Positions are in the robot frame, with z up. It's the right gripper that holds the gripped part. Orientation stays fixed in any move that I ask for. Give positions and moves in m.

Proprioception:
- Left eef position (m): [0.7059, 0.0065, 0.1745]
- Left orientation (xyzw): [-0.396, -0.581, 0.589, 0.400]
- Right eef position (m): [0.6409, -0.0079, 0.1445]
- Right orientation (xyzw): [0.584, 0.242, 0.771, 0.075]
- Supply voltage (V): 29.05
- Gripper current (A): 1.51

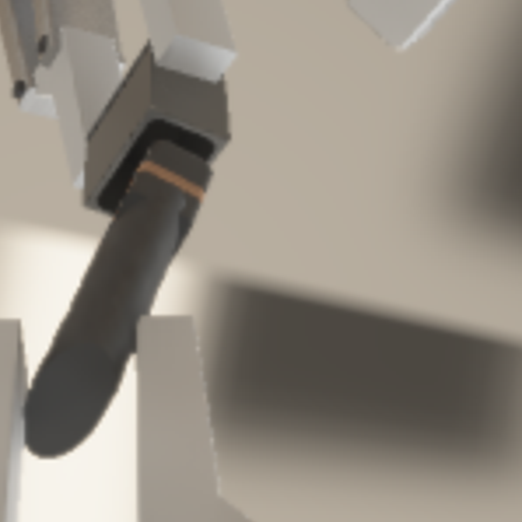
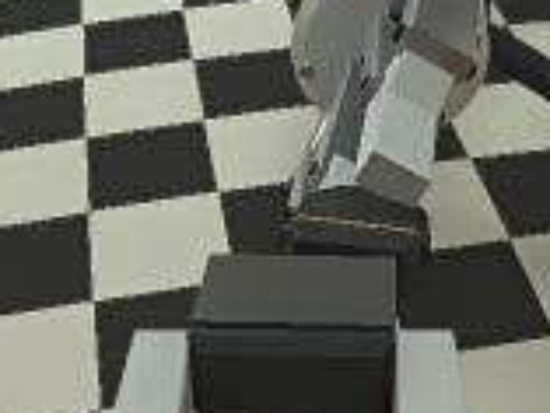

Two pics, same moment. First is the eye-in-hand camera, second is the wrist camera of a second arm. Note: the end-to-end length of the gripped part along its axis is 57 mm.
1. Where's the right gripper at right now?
[0.6409, -0.0079, 0.1445]

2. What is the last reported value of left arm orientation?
[-0.396, -0.581, 0.589, 0.400]
